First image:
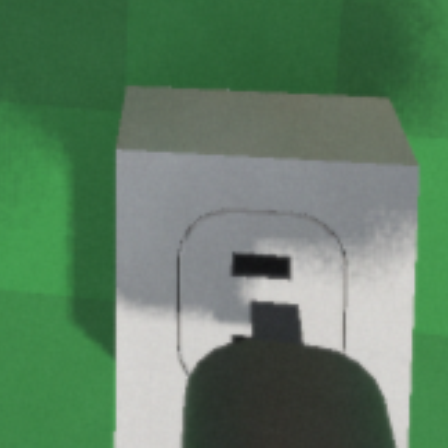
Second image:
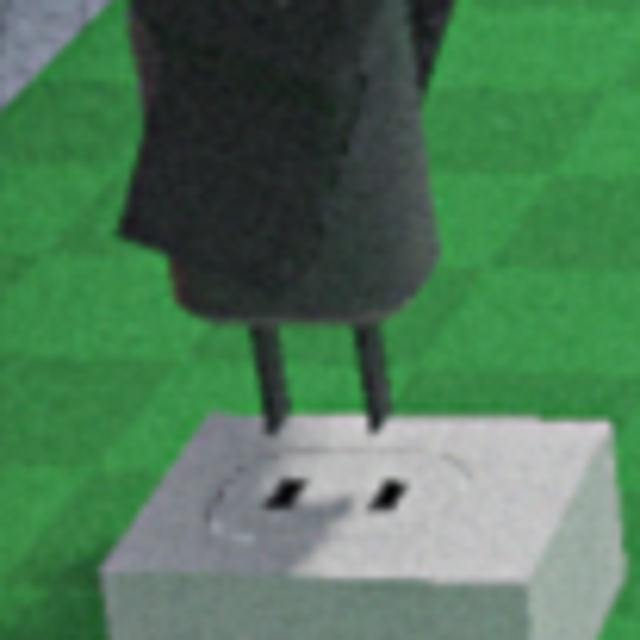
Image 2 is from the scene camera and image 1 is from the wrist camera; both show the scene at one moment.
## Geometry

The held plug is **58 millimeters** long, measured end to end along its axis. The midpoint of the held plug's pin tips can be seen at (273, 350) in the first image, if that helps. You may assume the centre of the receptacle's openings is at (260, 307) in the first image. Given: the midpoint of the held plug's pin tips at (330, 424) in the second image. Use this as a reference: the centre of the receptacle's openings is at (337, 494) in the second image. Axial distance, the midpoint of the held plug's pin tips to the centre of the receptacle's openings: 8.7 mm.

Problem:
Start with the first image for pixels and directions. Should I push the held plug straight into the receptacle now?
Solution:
Not yet. Move the held plug 1.1 mm left. Then push it straight in.

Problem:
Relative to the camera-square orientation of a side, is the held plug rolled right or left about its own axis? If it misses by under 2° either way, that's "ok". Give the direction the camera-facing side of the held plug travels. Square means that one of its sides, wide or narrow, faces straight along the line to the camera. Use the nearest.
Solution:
right
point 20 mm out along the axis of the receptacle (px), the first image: (271, 417)
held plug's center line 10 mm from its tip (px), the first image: (277, 406)
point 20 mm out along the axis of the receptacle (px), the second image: (319, 341)
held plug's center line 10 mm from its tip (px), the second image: (318, 348)
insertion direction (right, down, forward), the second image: [0.09, 0.93, 0.36]
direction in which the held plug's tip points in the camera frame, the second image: [0.12, 0.92, 0.37]
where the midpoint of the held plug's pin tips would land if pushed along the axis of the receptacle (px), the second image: (338, 490)
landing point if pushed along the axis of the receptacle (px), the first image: (268, 306)
